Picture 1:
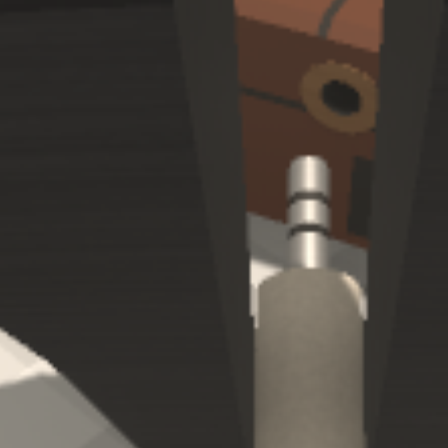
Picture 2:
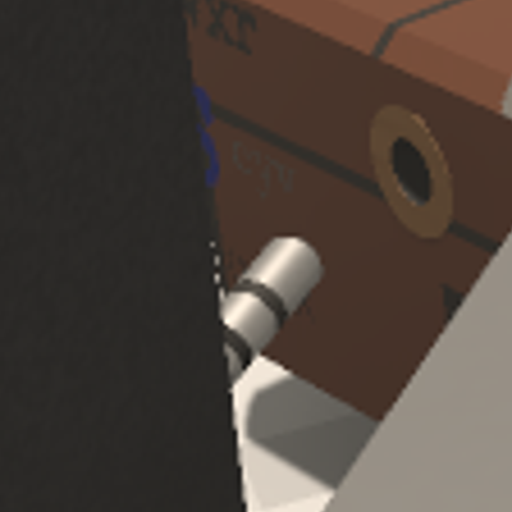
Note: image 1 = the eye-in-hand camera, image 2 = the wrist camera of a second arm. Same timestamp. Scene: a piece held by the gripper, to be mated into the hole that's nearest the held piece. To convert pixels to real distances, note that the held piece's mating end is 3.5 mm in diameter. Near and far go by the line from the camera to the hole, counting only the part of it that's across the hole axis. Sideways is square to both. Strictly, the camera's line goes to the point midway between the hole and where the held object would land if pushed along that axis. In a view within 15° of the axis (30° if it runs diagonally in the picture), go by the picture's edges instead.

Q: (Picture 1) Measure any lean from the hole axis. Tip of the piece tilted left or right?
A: Left
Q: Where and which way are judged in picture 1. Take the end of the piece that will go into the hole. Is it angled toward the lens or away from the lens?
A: Toward the lens
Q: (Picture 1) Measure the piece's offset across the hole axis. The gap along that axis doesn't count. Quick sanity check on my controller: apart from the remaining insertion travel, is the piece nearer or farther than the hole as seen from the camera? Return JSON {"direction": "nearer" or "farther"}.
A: {"direction": "farther"}
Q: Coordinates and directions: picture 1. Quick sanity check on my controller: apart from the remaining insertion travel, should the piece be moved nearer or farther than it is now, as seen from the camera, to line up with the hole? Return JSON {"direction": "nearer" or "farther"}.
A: {"direction": "nearer"}
